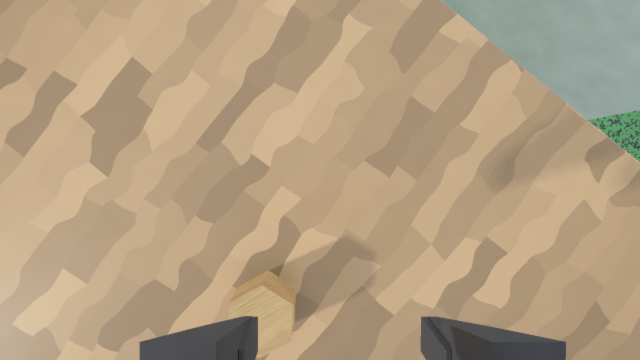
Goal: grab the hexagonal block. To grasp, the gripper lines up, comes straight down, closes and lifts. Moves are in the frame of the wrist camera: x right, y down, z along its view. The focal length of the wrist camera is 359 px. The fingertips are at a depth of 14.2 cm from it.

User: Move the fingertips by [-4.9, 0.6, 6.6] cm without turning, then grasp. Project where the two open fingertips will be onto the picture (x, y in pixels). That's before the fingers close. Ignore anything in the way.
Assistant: [193, 295] and [304, 295]

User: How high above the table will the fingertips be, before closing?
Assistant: 1.1 cm

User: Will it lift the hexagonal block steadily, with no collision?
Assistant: Yes

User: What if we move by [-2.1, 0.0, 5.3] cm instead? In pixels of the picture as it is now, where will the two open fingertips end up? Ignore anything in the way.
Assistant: [236, 291] and [354, 291]

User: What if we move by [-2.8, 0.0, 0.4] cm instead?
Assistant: [191, 329] and [349, 329]

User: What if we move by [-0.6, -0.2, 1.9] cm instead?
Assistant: [252, 311] and [395, 311]
